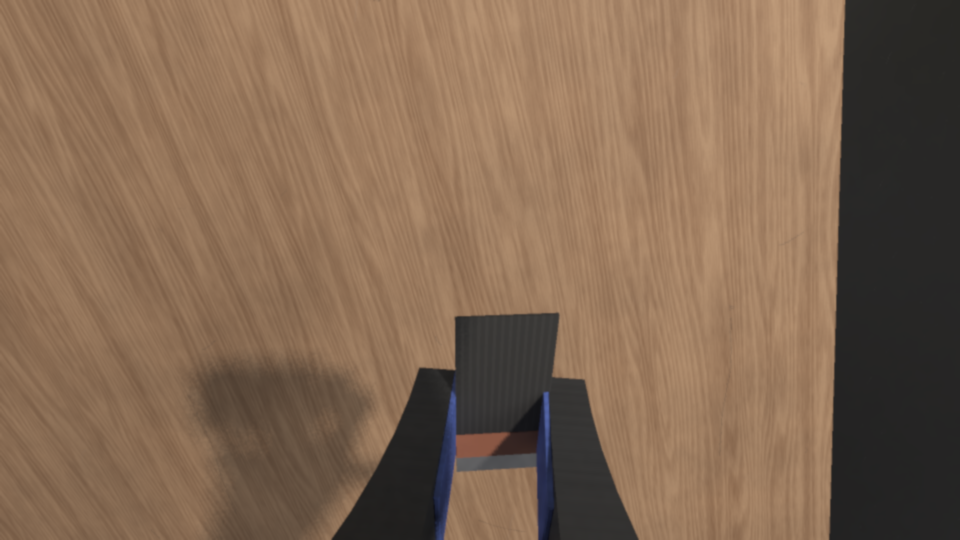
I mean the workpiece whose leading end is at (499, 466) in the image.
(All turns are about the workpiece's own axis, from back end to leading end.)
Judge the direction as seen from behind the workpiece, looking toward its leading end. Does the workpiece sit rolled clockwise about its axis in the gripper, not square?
no
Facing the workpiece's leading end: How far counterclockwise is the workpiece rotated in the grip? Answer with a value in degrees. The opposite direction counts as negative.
-9
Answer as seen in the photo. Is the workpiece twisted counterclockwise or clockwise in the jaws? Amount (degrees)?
9° counterclockwise
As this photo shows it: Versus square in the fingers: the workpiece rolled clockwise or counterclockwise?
counterclockwise
